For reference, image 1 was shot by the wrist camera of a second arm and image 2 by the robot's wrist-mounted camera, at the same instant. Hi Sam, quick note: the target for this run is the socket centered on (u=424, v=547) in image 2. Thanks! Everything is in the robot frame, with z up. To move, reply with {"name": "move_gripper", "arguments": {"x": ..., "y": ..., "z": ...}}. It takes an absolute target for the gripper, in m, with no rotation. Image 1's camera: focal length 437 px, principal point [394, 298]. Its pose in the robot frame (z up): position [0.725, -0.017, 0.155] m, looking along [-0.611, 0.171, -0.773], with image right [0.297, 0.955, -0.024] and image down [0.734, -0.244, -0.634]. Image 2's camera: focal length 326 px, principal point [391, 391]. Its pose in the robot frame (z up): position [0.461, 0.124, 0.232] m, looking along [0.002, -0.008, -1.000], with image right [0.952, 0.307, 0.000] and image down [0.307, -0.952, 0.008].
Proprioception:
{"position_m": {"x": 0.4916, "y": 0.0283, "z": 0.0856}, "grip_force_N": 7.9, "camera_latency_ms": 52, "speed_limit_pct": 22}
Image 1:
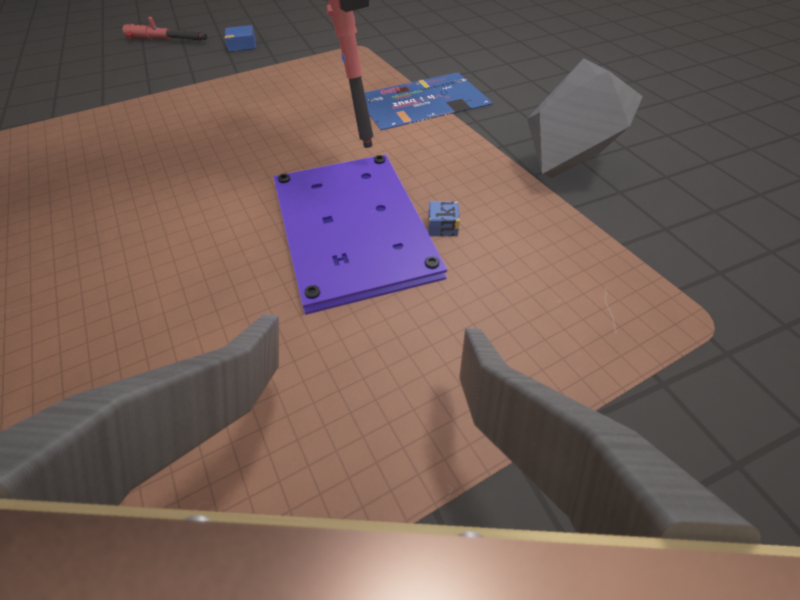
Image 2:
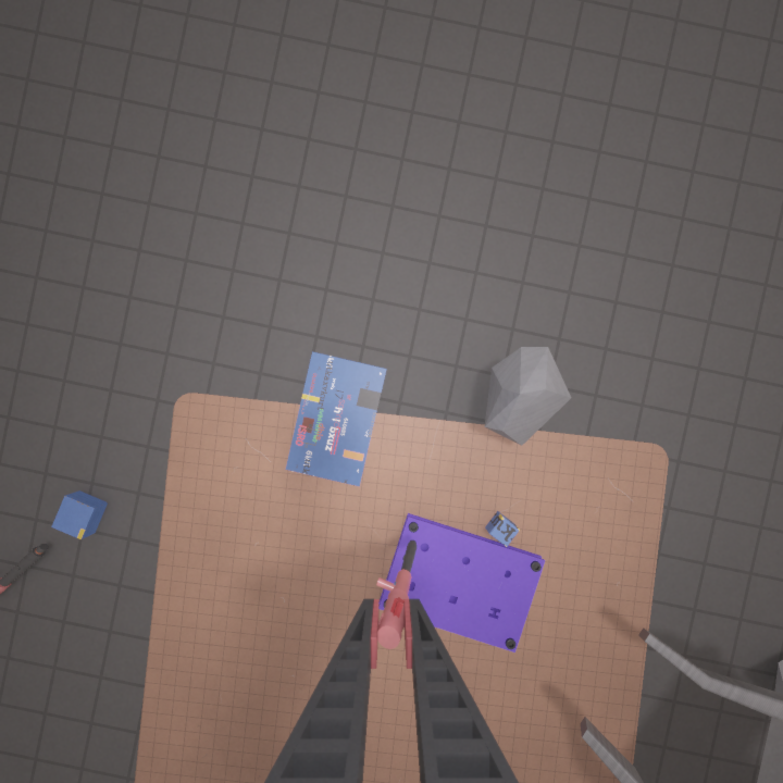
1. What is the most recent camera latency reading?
52 ms

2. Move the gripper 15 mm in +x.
{"name": "move_gripper", "arguments": {"x": 0.5066, "y": 0.0283, "z": 0.0856}}

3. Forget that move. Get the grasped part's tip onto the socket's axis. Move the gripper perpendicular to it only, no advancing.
{"name": "move_gripper", "arguments": {"x": 0.5026, "y": 0.0232, "z": 0.0856}}
